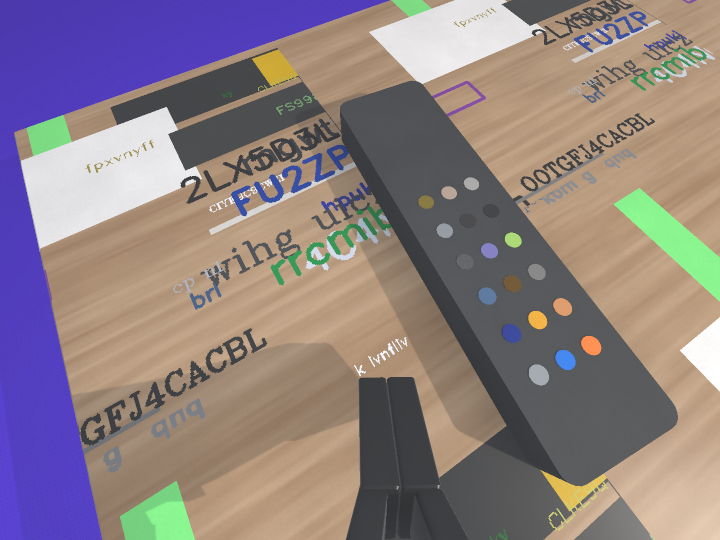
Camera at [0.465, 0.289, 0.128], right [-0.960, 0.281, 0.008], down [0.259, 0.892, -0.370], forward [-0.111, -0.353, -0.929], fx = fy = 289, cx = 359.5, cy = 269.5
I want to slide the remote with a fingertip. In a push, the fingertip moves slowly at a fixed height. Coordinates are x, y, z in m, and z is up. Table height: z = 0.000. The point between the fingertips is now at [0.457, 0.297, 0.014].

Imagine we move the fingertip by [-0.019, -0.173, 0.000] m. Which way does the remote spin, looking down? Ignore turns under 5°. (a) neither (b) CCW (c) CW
a

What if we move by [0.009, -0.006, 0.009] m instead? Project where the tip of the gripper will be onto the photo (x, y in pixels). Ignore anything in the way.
[355, 390]

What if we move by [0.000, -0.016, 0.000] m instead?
[372, 354]
